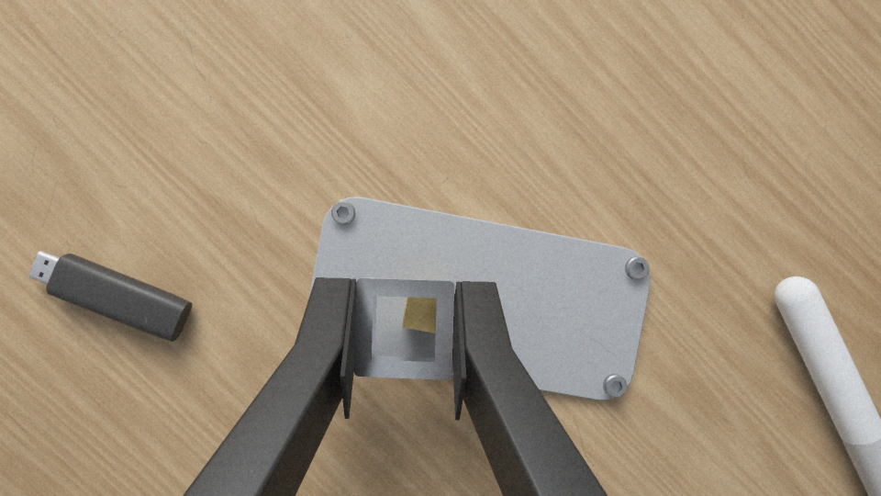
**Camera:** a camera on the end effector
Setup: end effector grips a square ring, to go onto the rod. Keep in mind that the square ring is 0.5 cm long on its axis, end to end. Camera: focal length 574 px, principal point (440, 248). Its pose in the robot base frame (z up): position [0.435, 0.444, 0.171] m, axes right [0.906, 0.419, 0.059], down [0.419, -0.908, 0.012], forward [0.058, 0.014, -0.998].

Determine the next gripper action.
Tilt the square ring's rear end 6° right, pivoting on its leading end. Turn it 9° clockwise, as seen from its rear end. Shift the square ring 4.6 mm right and 3.1 mm toward the top of the picture. Then guide it straight on.
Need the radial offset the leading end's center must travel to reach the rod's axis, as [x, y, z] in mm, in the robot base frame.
[2.8, 4.7, 0.0]
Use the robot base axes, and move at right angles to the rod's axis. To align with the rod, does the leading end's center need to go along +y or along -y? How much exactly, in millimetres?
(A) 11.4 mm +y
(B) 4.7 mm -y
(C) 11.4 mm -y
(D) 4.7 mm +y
D
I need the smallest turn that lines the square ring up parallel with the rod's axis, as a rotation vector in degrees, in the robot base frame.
[-2, 6, 0]
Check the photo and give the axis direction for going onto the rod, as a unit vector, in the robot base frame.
[0.00, 0.00, -1.00]
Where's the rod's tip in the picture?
(423, 312)
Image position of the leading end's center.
(406, 326)
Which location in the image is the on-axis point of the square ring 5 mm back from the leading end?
(404, 328)
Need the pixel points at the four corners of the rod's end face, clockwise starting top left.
(409, 291), (444, 298), (437, 333), (402, 327)
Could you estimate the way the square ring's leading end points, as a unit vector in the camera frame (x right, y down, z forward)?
[0.05, 0.01, 1.00]
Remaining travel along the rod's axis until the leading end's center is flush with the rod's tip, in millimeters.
Hard to tell from nearly end-on: roughly 0 to 10 mm. A look from the side would settle it.
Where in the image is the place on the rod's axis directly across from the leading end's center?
(423, 314)
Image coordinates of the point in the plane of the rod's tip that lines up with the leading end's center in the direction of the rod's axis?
(406, 324)
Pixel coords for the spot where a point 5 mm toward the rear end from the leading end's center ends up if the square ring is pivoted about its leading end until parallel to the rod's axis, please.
(406, 329)
